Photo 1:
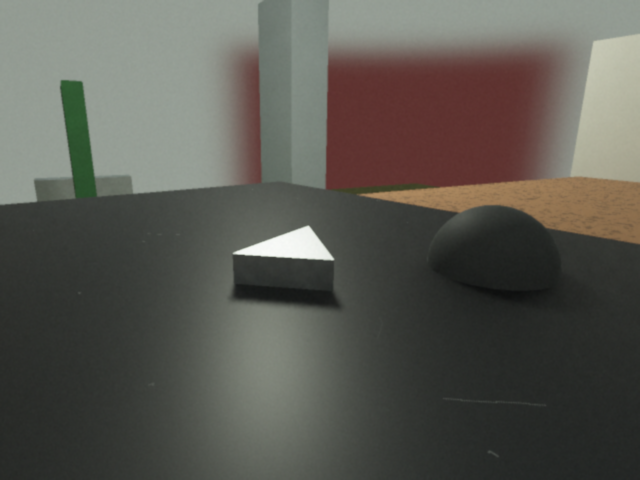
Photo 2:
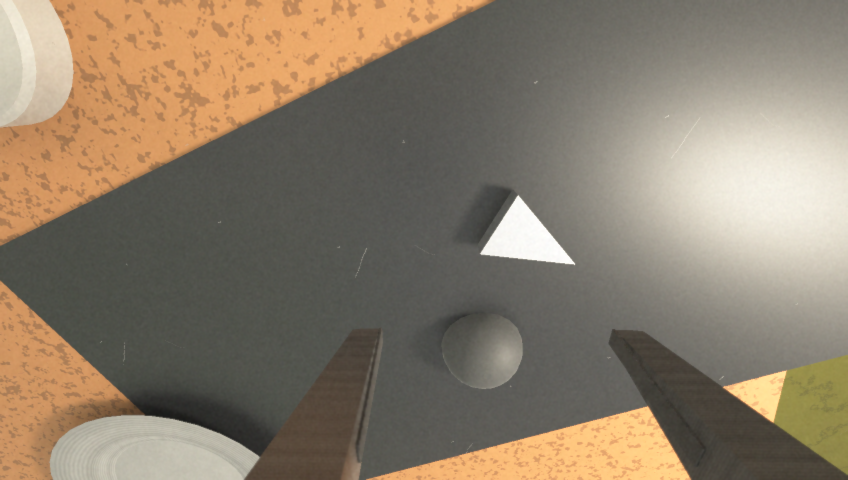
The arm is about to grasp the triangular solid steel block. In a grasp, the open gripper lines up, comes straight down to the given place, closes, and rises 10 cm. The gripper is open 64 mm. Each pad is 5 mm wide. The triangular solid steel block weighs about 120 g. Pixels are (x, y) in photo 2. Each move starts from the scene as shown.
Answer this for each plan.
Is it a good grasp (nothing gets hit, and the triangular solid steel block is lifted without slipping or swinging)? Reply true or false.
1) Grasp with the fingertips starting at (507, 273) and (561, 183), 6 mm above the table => true
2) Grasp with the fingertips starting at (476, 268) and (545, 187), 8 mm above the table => true
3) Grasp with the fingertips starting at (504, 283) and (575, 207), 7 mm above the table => true
